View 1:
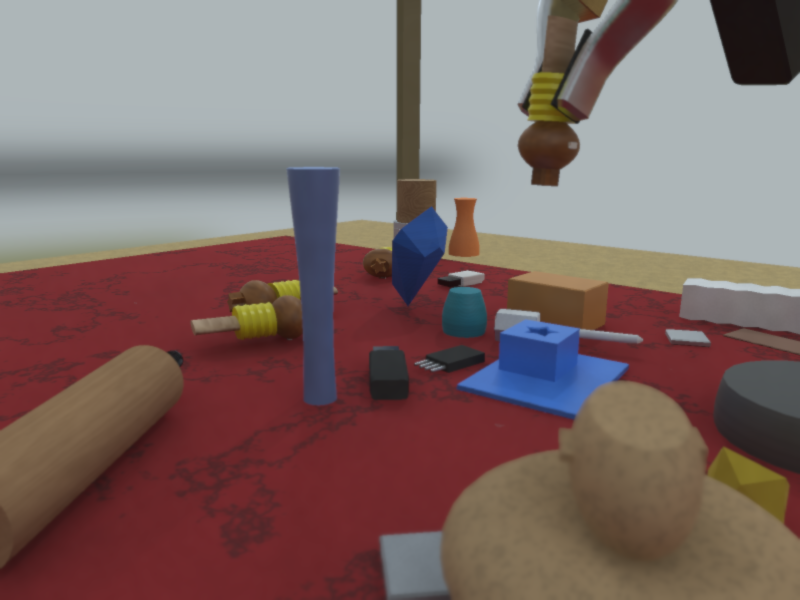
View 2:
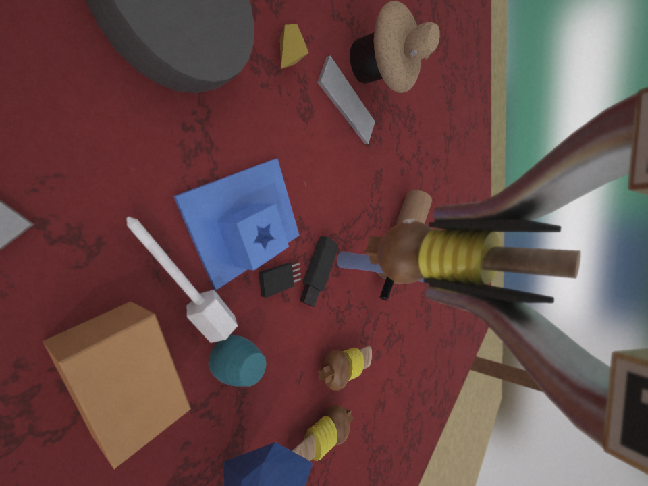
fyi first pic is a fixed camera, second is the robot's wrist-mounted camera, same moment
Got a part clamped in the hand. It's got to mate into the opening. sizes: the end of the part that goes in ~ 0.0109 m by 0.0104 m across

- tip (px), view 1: [544, 185]
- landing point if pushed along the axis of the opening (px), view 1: [535, 330]
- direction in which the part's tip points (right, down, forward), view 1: [-0.06, 0.97, 0.24]
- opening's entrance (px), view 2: [265, 236]
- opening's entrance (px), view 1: [540, 330]
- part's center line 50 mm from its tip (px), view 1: [559, 55]
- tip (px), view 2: [371, 249]
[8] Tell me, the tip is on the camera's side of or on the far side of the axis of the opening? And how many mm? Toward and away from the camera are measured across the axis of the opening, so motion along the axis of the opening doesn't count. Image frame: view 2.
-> far side, 1.6 mm
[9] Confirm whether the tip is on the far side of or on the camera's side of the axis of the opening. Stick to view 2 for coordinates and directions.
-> far side
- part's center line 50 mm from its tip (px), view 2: [520, 259]
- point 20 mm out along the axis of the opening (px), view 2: [292, 238]
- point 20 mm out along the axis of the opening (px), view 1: [543, 285]
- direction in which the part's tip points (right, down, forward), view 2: [-0.74, -0.05, 0.67]
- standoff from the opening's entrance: 61.9 mm
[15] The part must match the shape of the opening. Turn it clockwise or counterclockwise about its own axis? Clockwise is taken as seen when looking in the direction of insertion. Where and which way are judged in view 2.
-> counterclockwise
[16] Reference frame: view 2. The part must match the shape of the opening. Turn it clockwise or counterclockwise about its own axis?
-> counterclockwise
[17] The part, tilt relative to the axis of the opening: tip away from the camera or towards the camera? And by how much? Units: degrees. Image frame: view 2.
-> away, 2.9°
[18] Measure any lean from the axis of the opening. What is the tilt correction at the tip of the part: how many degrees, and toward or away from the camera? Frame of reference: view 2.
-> 2.9° toward the camera
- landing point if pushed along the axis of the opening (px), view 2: [267, 238]
